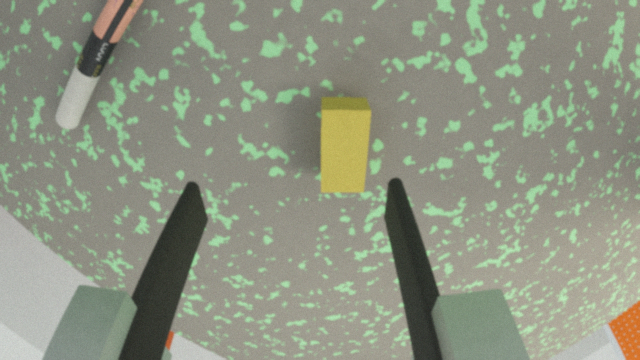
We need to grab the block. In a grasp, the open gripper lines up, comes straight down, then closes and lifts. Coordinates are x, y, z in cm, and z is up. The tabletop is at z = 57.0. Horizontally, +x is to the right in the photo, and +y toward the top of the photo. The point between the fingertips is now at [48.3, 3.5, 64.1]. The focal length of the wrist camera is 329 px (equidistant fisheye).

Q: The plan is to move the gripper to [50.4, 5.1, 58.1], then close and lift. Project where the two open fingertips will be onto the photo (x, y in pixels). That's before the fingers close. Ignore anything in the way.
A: [276, 97] and [408, 96]

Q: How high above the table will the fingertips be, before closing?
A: 1.1 cm

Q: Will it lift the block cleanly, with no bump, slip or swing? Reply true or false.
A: true

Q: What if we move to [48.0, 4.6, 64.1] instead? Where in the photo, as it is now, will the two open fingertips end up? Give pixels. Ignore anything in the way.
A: [188, 176] and [379, 172]

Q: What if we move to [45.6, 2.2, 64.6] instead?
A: [144, 235] and [305, 238]

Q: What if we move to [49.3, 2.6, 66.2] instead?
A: [222, 265] and [422, 262]

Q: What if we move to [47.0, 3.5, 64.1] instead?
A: [169, 202] and [346, 200]
